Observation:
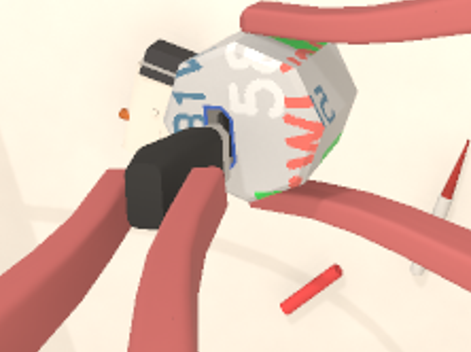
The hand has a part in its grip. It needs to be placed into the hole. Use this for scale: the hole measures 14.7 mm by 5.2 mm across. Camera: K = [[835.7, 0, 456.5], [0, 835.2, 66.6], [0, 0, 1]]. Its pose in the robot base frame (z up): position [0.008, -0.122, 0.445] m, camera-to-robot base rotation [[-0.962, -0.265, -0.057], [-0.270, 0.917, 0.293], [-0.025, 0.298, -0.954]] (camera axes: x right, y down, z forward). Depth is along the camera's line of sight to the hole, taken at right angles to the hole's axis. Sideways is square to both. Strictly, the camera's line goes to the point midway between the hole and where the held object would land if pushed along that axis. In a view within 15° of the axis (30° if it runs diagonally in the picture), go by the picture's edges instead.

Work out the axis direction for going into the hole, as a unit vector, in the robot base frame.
[-0.14, -0.02, -0.99]
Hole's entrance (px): (220, 139)
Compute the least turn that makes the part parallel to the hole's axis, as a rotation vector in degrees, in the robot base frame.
[-10, 0, 1]
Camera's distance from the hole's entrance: 19.7 cm
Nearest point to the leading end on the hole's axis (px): (212, 146)
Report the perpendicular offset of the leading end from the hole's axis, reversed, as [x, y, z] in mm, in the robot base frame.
[2.1, -1.5, -0.3]
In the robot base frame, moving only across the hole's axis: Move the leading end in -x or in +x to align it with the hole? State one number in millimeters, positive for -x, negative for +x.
-2.1
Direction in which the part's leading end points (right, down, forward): [0.12, -0.11, 0.99]
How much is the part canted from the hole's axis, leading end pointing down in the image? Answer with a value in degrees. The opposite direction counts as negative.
6
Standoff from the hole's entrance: 4.1 mm
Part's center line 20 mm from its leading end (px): (179, 177)
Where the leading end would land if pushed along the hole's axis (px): (228, 148)
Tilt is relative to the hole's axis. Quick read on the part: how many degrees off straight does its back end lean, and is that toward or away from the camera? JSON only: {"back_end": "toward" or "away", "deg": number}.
{"back_end": "toward", "deg": 8}
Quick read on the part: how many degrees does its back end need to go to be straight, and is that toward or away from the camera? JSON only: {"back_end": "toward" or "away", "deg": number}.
{"back_end": "away", "deg": 8}
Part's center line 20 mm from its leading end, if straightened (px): (176, 193)
